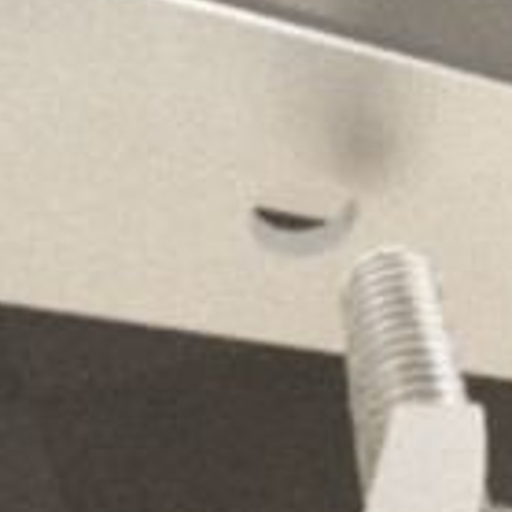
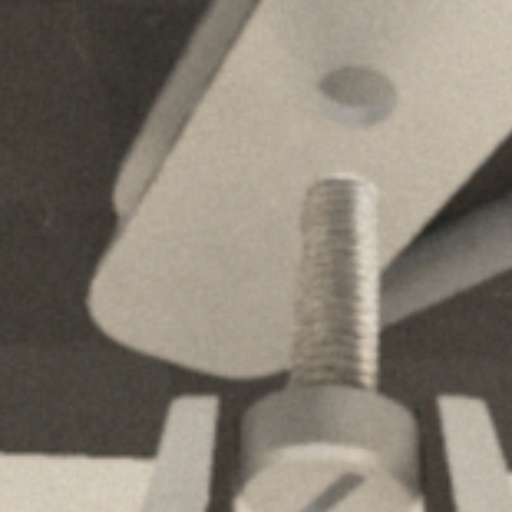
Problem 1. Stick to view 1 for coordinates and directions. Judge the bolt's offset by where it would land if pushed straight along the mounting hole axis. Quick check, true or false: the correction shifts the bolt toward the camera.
True
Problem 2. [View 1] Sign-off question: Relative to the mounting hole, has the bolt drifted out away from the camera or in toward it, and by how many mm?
Out away from the camera, 1 mm
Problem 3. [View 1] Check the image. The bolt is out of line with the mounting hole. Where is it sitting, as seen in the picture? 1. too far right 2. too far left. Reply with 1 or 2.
1
